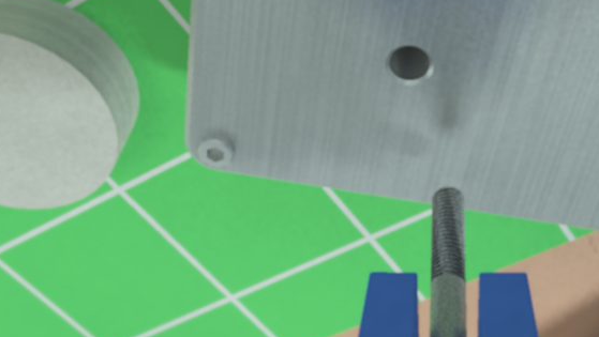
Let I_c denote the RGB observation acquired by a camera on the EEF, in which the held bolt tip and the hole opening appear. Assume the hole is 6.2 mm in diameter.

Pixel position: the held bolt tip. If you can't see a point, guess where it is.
(448, 197)
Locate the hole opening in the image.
(409, 65)
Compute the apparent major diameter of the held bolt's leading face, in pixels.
32 px
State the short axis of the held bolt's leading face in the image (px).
23 px
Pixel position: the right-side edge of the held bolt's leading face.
(464, 198)
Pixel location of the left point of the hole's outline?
(388, 64)
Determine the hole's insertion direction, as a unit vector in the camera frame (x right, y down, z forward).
[0.01, -0.57, 0.82]
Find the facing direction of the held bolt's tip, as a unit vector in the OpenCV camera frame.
[0.01, -0.57, 0.82]
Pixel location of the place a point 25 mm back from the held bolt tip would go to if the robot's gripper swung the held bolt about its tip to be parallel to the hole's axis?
(448, 326)
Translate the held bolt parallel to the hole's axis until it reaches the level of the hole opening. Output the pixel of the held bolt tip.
(448, 158)
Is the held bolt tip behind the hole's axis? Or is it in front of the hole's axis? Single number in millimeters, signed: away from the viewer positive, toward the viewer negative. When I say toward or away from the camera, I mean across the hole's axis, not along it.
17.7
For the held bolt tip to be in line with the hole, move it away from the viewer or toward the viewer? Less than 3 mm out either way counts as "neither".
Toward
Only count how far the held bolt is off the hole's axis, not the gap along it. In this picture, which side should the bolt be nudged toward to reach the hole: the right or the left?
It should be nudged toward the left.
